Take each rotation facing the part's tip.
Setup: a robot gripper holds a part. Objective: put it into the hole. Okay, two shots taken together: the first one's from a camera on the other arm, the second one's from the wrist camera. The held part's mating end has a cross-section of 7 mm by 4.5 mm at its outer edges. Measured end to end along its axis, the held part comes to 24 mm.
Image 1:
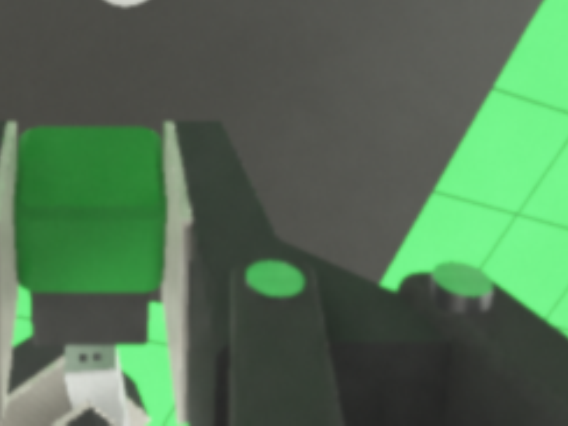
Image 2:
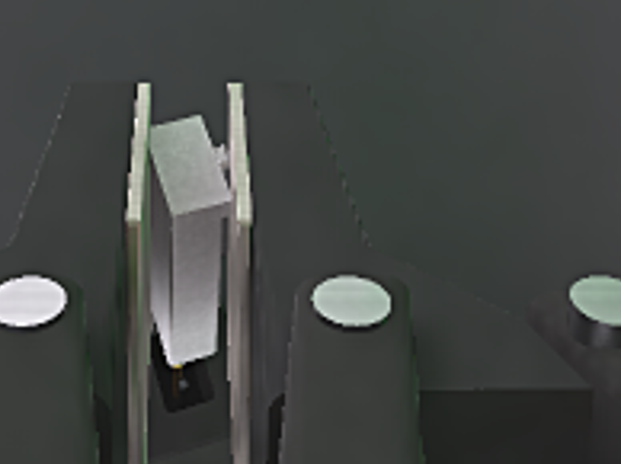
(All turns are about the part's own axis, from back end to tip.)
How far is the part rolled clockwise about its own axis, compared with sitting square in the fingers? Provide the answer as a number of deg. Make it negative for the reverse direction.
17
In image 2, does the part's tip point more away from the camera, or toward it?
Away
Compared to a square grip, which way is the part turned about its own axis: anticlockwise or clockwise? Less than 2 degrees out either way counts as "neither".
Clockwise
